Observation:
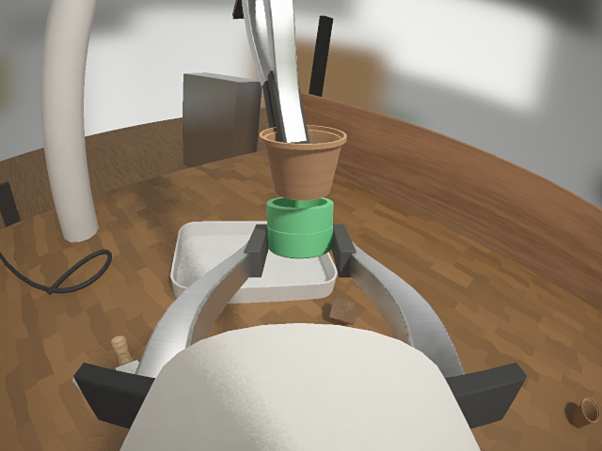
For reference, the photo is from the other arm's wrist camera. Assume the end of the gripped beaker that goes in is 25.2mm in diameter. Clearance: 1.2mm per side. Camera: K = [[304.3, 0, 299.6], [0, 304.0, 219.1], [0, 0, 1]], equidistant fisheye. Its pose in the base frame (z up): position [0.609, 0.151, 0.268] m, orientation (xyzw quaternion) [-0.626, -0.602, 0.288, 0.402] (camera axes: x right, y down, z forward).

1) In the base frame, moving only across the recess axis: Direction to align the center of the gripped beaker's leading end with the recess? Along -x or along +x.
-x
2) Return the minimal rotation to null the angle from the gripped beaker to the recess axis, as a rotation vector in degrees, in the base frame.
[-1, -14, -2]
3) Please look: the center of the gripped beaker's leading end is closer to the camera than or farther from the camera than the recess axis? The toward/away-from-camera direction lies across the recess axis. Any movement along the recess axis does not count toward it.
Closer
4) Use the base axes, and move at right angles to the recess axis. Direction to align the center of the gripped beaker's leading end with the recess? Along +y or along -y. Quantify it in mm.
0.6 mm +y
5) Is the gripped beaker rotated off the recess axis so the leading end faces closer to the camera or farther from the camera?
Farther
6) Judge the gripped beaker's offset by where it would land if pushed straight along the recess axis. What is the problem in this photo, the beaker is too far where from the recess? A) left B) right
B
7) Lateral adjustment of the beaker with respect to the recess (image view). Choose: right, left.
Left
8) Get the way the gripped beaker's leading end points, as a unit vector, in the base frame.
[0.04, 0.11, -0.99]
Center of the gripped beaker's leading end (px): (302, 188)
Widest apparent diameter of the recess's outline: 55 px
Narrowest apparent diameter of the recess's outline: 11 px
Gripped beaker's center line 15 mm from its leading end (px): (302, 156)
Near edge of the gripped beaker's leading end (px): (302, 200)
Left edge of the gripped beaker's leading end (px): (274, 188)
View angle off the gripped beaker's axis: 66.7 deg
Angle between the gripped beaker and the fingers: 28.1 deg
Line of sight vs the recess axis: 78.7 deg
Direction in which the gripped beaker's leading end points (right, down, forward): [-0.01, 0.87, 0.49]
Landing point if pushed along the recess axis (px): (302, 207)
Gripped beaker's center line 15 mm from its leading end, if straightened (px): (302, 155)
